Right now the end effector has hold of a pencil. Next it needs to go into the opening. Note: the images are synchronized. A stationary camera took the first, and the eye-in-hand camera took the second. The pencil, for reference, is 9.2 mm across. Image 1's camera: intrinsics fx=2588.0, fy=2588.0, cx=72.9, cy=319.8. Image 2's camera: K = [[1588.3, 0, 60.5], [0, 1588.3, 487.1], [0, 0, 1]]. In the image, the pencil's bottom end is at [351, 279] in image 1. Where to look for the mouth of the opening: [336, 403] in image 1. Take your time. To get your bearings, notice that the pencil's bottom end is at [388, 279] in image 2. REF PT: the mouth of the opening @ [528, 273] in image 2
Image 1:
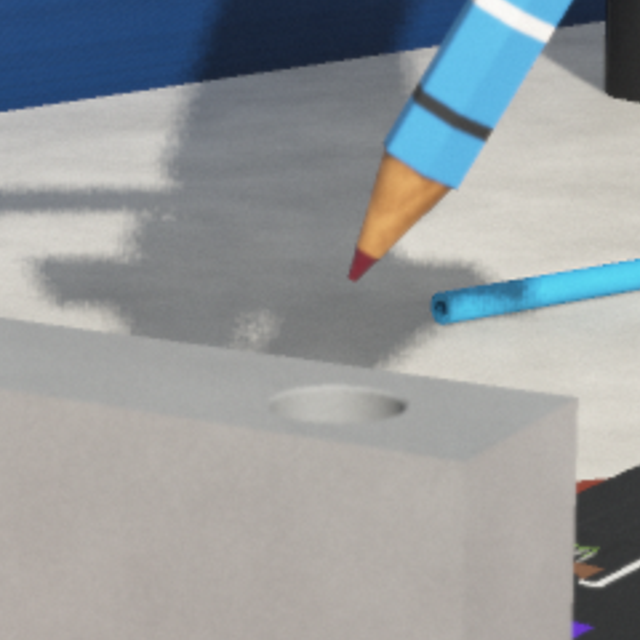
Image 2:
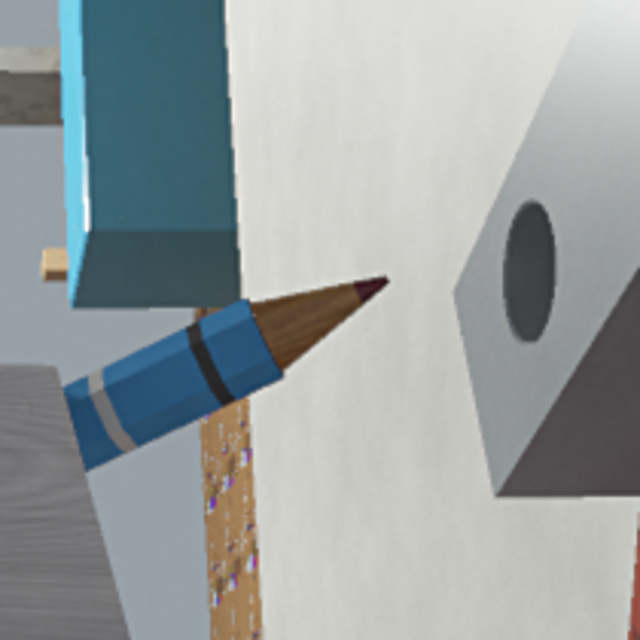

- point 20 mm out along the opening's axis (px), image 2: [330, 274]
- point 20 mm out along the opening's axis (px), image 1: [337, 212]

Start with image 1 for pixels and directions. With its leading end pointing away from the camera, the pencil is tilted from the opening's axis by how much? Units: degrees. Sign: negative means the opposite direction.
1
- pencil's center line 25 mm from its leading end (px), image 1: [480, 64]
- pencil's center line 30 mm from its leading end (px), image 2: [122, 407]

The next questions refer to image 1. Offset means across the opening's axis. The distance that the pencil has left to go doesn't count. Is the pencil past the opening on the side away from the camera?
No

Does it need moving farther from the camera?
Yes.
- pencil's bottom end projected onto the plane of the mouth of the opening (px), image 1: [350, 408]
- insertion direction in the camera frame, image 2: [1.00, -0.01, 0.07]
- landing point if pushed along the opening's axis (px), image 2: [519, 278]
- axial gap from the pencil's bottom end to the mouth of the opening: 13.5 mm

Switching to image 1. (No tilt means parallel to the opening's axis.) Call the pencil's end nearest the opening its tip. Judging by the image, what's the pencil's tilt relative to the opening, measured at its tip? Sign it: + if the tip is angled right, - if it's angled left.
-30°

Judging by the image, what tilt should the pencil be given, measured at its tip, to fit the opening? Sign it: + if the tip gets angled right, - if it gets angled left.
30°
